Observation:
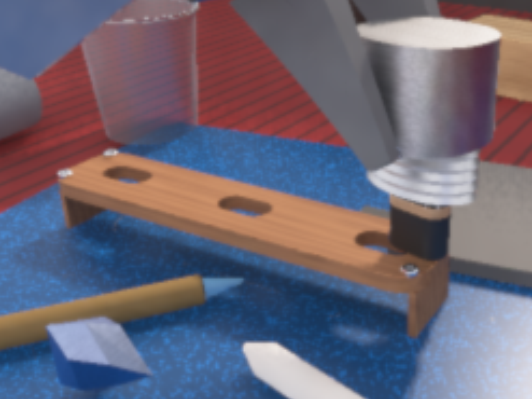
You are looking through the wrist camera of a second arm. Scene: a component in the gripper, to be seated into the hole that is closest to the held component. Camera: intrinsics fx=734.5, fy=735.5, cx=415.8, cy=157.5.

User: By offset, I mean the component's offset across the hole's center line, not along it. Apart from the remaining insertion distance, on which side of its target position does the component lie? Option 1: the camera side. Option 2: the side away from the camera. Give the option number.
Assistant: 1
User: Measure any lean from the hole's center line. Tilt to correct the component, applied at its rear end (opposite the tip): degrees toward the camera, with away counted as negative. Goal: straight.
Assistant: 2.0°
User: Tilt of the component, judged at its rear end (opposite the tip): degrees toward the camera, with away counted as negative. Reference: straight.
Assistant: -2.0°
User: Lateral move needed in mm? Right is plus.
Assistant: -13 mm
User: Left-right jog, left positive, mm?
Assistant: 13 mm
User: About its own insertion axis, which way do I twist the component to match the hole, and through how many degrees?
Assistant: Counterclockwise, through 12.6 degrees.
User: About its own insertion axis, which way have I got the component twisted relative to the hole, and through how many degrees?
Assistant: Clockwise, through 12.6 degrees.
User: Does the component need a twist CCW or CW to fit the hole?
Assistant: It needs a 12.6° twist CCW.
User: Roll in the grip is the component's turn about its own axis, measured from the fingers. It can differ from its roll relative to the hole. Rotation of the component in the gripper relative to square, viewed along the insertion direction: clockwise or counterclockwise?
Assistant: Clockwise
